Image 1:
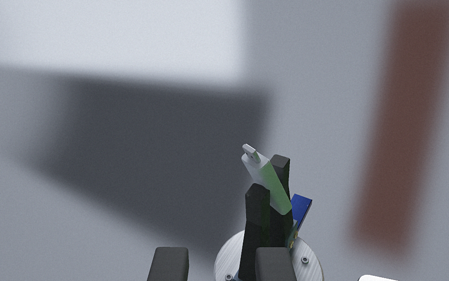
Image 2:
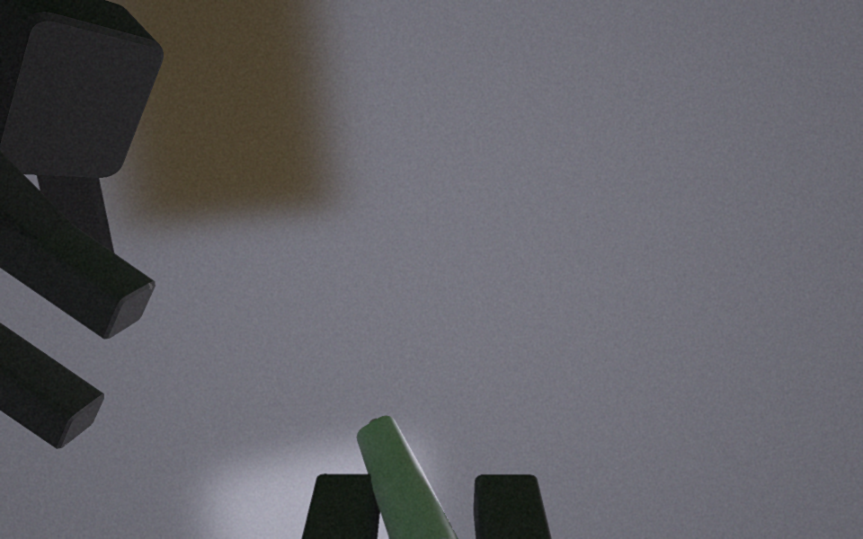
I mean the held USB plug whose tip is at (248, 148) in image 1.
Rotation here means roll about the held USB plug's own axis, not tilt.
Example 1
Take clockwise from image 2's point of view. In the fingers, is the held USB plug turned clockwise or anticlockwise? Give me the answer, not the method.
Anticlockwise

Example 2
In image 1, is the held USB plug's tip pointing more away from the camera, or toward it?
Toward

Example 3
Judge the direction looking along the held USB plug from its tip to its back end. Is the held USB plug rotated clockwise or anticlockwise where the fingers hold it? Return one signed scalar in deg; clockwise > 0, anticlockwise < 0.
27

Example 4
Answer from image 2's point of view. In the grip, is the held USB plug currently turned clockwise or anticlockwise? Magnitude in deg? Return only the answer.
27° anticlockwise
